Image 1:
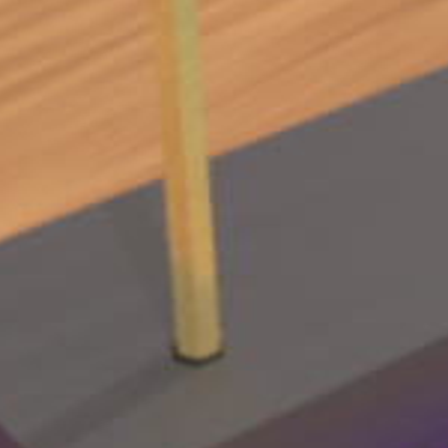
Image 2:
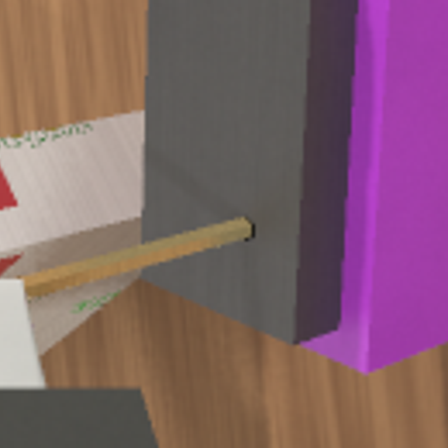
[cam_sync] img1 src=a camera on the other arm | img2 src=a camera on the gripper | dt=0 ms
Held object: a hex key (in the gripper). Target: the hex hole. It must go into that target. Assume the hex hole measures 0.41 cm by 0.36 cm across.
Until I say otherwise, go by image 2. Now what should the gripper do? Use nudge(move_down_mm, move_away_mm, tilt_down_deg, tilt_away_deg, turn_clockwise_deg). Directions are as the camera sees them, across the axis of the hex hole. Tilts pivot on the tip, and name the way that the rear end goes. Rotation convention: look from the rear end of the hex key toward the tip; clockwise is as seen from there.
nudge(0.2, 0.0, 0, 0, 0)
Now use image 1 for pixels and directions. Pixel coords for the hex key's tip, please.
[199, 347]
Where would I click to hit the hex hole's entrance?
[197, 350]
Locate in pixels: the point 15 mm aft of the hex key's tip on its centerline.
[185, 165]
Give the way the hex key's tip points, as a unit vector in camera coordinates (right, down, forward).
[0.02, 0.92, 0.39]
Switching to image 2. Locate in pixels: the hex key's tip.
[245, 227]
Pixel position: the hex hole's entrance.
[245, 228]
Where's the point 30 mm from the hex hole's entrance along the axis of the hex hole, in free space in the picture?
[93, 270]
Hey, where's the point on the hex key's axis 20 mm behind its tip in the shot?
[146, 254]
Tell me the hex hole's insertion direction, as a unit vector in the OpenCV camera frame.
[0.82, -0.11, 0.57]
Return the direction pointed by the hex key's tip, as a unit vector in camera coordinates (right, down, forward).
[0.82, -0.11, 0.57]
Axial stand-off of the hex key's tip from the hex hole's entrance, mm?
0 mm
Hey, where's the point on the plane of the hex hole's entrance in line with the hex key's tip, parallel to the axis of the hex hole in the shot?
[245, 227]
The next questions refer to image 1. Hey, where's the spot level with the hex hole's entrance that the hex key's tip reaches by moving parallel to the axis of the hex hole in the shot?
[199, 349]
